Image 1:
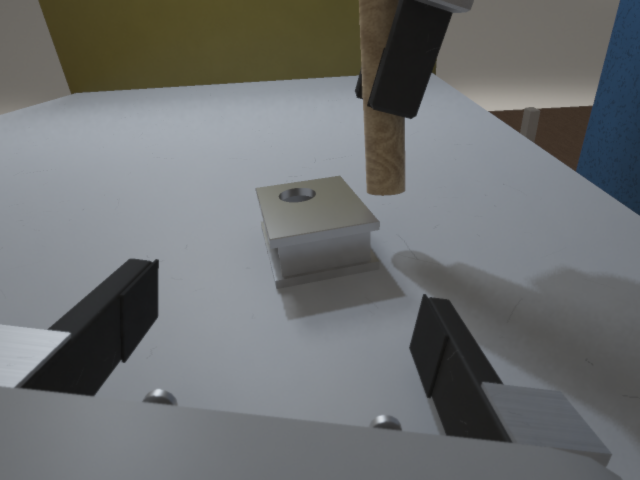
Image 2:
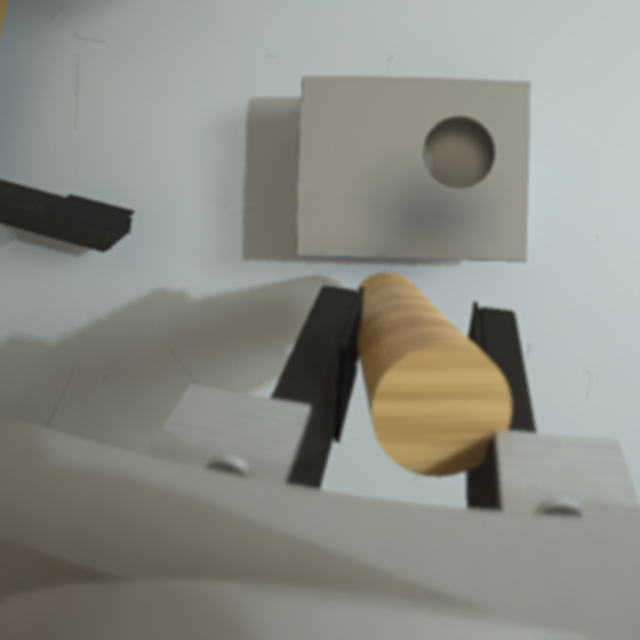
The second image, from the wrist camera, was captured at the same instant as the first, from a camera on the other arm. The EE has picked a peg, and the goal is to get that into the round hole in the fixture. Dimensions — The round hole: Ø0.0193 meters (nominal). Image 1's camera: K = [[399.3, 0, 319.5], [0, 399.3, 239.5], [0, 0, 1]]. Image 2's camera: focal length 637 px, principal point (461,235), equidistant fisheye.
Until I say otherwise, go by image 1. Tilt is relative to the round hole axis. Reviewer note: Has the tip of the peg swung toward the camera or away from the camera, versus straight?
The tip has swung 9° toward the camera.
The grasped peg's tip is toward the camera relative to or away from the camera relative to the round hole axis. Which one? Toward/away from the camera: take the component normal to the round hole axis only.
Toward
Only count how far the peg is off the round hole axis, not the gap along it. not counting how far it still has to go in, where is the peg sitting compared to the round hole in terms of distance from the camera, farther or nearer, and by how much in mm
nearer, 6.6 mm
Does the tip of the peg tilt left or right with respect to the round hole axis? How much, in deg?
Right, 1°
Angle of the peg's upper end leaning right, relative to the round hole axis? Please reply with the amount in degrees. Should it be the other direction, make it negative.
-1
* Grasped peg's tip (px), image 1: (385,190)
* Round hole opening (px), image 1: (297,194)
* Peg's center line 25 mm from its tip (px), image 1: (384,138)
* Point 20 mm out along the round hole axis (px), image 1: (293,157)
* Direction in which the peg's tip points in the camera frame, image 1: [0.08, 0.93, 0.35]
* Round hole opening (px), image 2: (459,151)
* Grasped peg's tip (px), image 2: (386,307)
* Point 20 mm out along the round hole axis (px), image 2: (463,143)
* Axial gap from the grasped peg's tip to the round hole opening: 2.5 mm
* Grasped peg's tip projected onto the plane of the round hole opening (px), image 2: (387,306)
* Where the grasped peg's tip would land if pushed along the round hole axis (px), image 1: (385,195)
